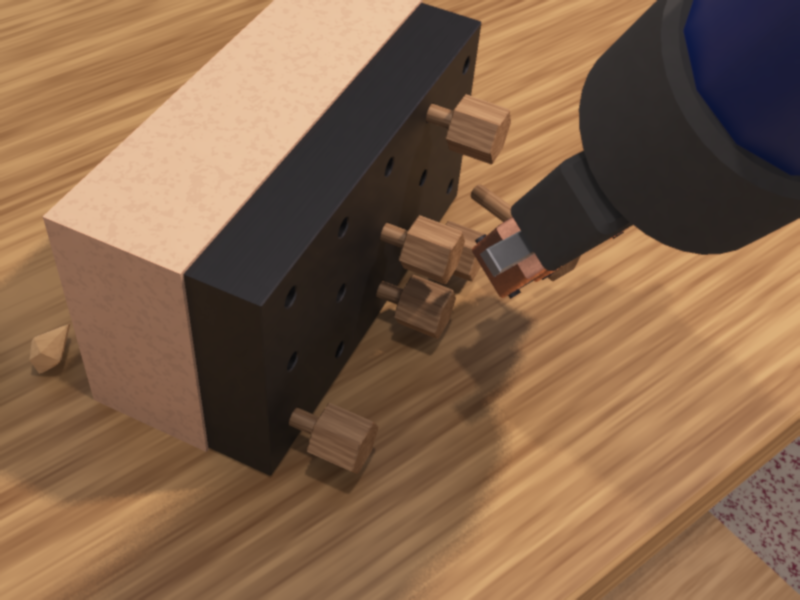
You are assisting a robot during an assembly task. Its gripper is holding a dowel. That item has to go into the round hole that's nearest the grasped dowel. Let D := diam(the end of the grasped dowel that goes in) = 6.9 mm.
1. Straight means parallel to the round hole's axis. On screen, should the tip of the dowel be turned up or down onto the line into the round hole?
down
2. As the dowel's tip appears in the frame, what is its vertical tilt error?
Tip tilted up
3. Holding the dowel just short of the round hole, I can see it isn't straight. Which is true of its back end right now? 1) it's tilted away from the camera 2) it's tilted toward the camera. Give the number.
2
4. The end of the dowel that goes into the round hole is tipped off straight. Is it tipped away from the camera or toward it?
away
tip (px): (477, 192)
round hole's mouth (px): (423, 177)
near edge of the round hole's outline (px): (421, 176)
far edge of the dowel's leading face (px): (481, 194)
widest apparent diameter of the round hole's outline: 18 px
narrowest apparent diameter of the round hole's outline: 5 px
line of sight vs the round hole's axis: 75 degrees
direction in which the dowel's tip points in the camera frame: [-0.60, -0.54, 0.59]
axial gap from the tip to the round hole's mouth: 22.5 mm
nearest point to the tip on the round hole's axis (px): (475, 196)
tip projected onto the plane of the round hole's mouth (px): (425, 173)
